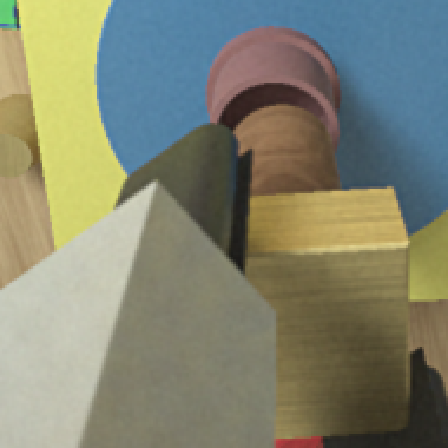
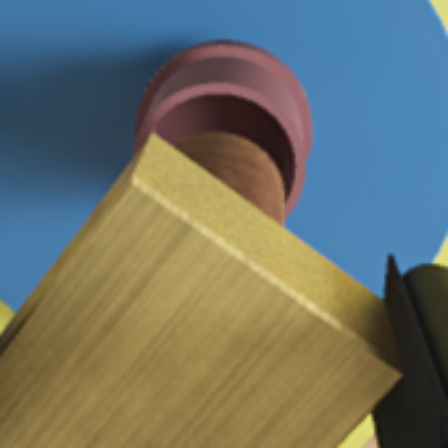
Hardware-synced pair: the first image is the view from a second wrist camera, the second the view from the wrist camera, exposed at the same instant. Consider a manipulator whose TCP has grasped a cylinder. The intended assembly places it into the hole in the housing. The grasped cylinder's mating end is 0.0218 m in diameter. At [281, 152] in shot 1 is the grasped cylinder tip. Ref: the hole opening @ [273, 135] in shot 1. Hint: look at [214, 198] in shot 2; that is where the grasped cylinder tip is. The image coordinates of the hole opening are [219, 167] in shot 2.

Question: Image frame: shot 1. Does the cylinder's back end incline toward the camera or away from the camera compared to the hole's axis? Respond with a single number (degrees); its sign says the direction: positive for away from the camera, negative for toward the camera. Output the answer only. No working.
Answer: +1

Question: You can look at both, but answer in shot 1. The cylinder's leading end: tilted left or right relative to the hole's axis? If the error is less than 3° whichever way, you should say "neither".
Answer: neither

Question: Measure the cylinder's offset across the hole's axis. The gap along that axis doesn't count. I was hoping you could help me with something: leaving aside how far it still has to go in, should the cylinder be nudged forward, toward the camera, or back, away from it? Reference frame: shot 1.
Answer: back
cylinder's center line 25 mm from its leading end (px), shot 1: [285, 221]
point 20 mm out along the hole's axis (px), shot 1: [274, 182]
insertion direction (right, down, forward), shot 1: [-0.01, -0.33, 0.95]
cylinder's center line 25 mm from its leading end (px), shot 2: [200, 265]
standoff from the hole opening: 0.0098 m
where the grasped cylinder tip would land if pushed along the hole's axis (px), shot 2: [217, 178]
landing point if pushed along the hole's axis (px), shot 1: [280, 131]

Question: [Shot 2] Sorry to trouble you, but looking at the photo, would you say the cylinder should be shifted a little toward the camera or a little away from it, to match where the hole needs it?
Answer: toward

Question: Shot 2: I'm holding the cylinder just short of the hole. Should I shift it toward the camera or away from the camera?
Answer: I should shift it toward the camera.

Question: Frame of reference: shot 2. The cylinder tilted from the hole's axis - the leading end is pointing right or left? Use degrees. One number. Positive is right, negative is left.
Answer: +1
